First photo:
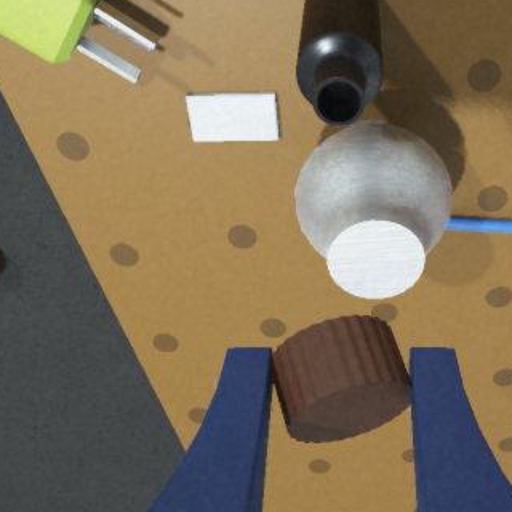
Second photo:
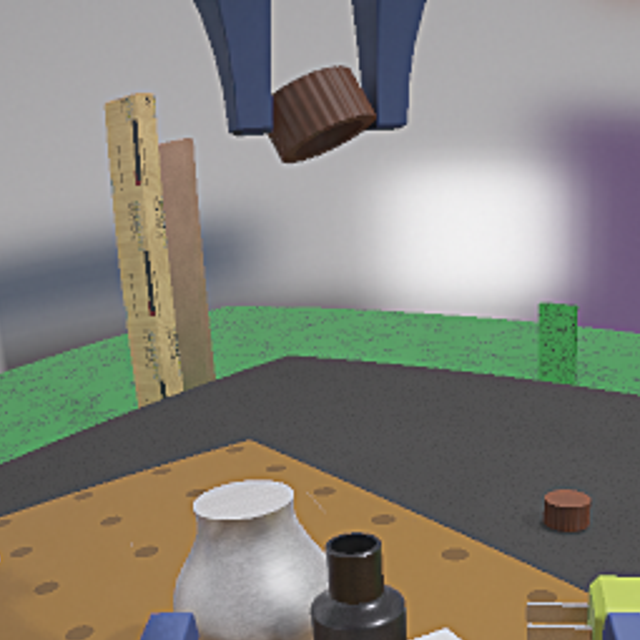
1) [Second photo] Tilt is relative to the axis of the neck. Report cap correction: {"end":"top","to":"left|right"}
{"end":"top","to":"right"}
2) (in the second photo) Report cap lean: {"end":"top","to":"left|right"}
{"end":"top","to":"left"}
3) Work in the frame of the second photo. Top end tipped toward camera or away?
away
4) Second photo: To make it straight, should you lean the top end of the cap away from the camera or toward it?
toward
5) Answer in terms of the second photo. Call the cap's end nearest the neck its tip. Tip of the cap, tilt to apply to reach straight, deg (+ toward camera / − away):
-11°
